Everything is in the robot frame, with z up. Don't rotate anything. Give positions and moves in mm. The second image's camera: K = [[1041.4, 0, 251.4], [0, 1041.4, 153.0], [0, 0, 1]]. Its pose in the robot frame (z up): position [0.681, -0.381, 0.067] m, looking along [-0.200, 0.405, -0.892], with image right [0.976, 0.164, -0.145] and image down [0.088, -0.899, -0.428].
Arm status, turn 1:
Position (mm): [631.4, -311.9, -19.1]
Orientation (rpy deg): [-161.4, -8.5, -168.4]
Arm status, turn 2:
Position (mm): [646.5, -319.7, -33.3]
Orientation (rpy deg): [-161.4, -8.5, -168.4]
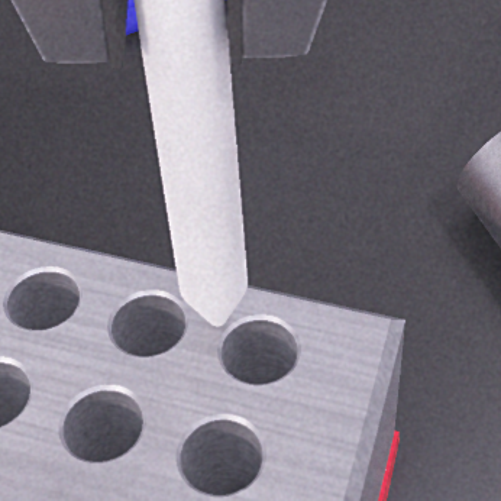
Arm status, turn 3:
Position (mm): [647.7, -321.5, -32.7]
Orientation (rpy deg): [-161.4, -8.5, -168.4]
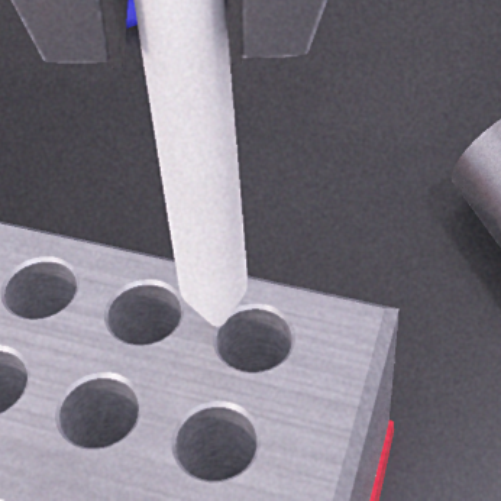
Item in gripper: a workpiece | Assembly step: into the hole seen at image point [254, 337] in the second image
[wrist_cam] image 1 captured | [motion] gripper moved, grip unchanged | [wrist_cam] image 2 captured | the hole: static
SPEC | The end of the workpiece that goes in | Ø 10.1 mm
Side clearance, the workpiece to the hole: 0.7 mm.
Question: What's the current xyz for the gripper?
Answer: [647.7, -321.5, -32.7]

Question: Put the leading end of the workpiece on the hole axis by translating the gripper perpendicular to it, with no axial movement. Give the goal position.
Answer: [653.8, -323.7, -32.2]

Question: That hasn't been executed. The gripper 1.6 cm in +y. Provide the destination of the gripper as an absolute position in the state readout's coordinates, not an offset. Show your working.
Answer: Now at [647.7, -321.5, -32.7]
Move by [0.0, 16.0, 0.0]
x: 647.7 + 0.0 = 647.7
y: -321.5 + 16.0 = -305.5
z: -32.7 + 0.0 = -32.7
Answer: [647.7, -305.5, -32.7]

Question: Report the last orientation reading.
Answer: [-161.4, -8.5, -168.4]
